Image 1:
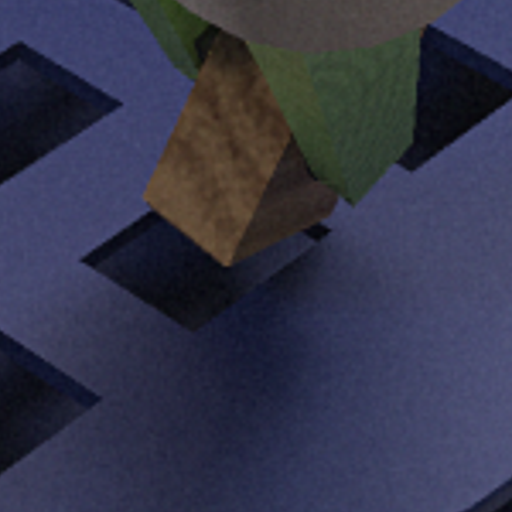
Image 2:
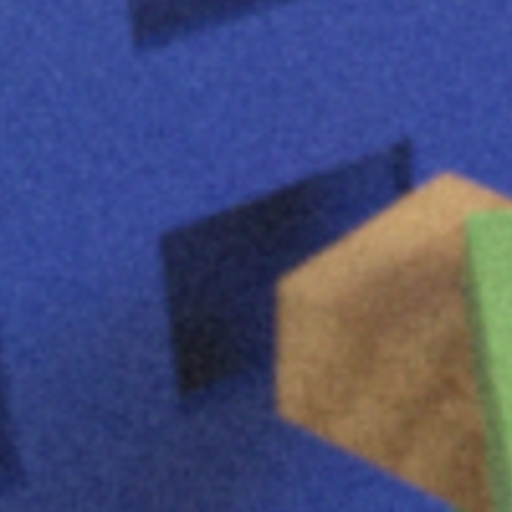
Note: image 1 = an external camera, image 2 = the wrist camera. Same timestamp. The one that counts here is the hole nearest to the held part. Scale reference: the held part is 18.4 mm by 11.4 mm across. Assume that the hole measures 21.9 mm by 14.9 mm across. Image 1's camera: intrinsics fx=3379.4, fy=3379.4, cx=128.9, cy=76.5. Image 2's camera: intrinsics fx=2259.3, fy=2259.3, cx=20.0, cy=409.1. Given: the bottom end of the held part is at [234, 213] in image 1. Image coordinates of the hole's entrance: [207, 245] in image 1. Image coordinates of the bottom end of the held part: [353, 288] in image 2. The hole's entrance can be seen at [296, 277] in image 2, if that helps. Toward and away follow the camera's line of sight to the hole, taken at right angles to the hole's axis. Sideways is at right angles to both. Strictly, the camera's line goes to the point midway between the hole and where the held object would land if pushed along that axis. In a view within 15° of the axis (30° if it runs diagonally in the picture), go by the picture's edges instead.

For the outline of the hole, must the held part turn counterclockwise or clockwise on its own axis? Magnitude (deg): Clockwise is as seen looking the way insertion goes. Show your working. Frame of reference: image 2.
Across its tip, its midline runs from [351, 342] to [355, 232]
Matched to the hole, that would run from [350, 342] to [355, 231]
So it's rolled about 1° counterclockwise
=> 1° clockwise
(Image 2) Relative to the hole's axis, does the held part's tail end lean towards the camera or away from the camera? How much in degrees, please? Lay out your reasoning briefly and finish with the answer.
Tip at [353, 288]
10 mm back along its center line: [466, 340]
If it were straight, that would be at [440, 335]
The difference has a component of 29.4 px away from the camera
At about 10.23 px/mm, that's 29.4 / 10.23 = 2.9 mm
Its tail end leans asin(2.9 / 10) = 17° that way, so its tip points towards the camera
=> 17° away
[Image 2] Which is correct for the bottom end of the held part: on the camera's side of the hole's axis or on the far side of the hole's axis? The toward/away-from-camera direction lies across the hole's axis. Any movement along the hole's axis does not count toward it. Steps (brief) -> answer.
Image 2: tip at [353, 288], hole at [296, 277]
Image 1: tip at [234, 213], hole at [207, 245]
Let g be the gap along the axis, d the offset away from image 2's camera, and s the offset downward in image 2
s ≈ -1.3 mm
In image 2 it looks 3.9 mm out along the axis: 0.66 g + 0.75 d = 3.9
In image 1 it looks 2.3 mm across the axis (right is positive): 0.98 d + 0.2 s = 2.3
Solving: g = 2.9 mm, d = 2.6 mm
=> far side
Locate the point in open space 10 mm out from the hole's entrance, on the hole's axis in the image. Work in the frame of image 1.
[216, 168]
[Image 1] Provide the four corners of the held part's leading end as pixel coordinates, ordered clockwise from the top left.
[150, 207], [245, 164], [316, 219], [222, 265]
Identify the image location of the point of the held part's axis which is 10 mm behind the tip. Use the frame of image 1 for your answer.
[272, 135]
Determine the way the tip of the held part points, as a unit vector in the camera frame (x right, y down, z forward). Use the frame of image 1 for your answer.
[-0.35, 0.79, 0.51]
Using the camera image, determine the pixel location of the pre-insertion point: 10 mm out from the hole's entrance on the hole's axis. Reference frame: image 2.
[379, 324]
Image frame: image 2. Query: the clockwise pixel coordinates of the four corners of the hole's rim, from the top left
[157, 234], [410, 136], [422, 316], [181, 418]
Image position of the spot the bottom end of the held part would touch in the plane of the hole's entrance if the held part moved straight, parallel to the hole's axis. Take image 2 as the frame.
[329, 274]
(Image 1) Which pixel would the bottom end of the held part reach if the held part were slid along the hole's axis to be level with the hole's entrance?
[231, 236]
